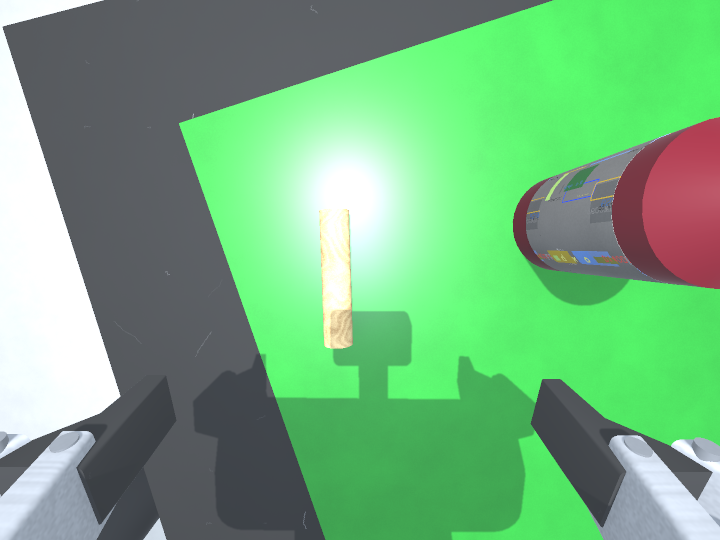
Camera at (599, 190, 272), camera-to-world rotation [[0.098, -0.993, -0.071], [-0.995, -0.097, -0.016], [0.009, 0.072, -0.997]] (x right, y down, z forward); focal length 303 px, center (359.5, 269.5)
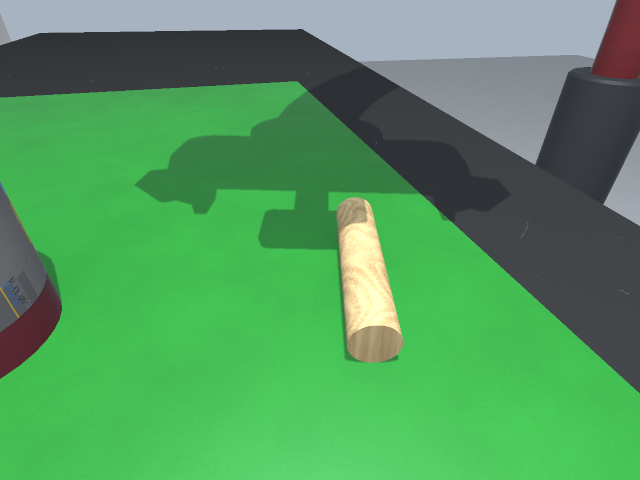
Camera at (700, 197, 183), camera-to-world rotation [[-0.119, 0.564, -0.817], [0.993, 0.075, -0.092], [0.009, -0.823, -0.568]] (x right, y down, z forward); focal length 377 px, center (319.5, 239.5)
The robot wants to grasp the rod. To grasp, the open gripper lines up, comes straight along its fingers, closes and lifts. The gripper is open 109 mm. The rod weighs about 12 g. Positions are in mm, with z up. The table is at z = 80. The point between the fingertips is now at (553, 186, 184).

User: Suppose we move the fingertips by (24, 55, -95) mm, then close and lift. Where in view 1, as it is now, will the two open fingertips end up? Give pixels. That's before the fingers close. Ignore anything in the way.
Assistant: (177, 273) and (358, 276)

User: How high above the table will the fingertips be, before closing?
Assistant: 10 mm

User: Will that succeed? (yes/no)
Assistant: yes
